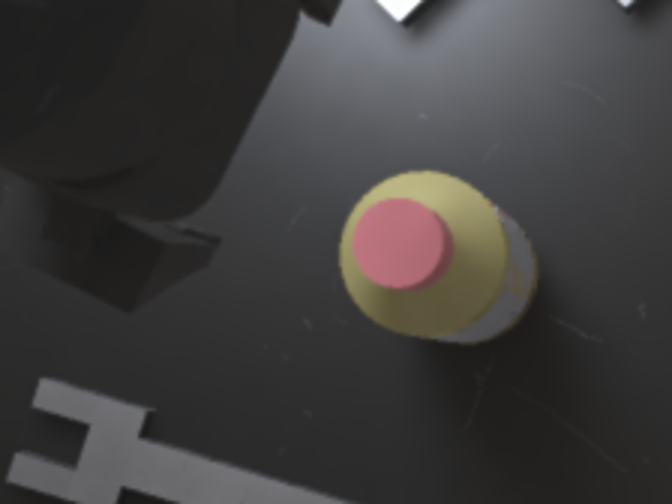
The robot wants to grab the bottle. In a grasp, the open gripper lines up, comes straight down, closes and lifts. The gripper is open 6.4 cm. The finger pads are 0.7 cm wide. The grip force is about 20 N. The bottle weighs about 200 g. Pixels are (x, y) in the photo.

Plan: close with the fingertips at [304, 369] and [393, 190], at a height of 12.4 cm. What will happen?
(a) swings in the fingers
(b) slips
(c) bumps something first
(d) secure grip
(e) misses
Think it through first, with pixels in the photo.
Way in: clear.
The fingers overlap it by 2.3 cm from their tips.
They meet a corner or a slope.
That's too steep for friction to hold.
Answer: b
